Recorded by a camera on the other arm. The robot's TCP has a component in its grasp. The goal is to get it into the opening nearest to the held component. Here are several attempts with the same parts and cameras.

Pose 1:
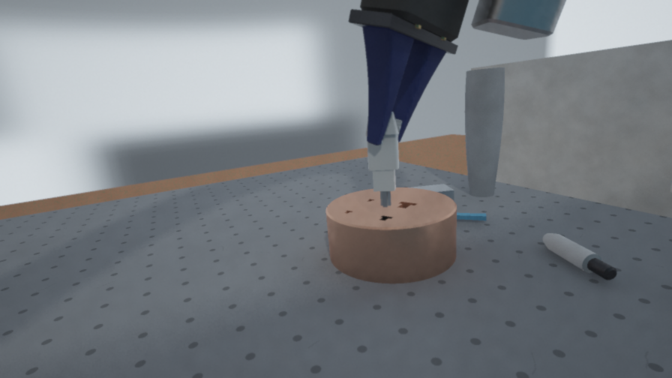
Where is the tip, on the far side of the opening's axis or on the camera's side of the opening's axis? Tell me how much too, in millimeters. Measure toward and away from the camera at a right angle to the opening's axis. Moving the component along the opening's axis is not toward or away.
Camera's side, 2.9 mm

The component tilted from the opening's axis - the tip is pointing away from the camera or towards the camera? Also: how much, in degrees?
Towards, 6°

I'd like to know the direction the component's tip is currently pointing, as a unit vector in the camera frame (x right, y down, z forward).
[0.07, 0.99, 0.16]

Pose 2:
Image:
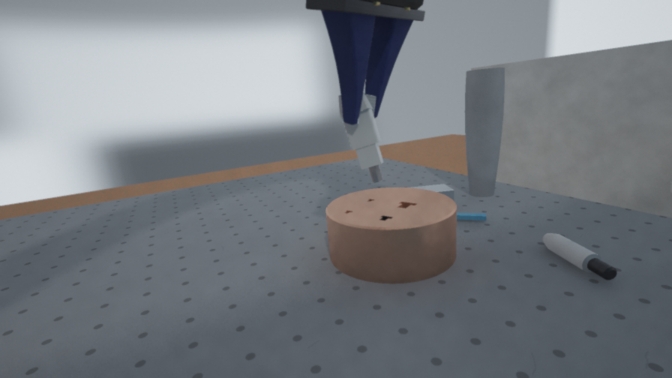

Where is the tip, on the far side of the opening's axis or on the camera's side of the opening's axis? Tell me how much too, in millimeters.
Far side, 1.5 mm

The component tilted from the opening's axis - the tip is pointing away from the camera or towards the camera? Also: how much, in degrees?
Towards, 8°

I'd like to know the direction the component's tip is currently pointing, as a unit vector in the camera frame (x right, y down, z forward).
[0.30, 0.95, 0.08]
